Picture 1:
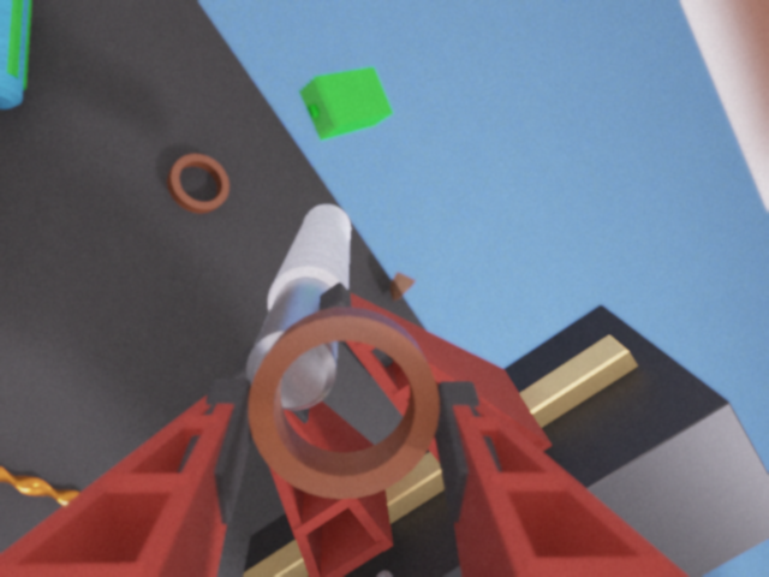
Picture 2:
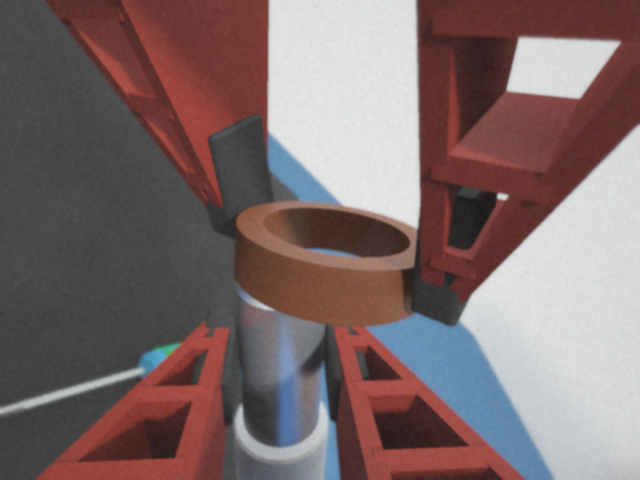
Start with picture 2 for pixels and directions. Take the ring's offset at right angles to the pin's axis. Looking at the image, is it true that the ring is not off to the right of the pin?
No
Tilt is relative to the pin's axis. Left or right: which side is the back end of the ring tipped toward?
Right
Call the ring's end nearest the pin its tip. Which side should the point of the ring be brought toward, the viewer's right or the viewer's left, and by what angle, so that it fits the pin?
The viewer's right, 5.3°
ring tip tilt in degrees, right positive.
-5.3
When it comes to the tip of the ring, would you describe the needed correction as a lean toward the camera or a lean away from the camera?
Away
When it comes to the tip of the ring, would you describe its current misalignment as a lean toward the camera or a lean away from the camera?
Toward
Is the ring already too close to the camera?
Yes
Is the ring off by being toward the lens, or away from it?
Toward the lens, 6.7 mm.
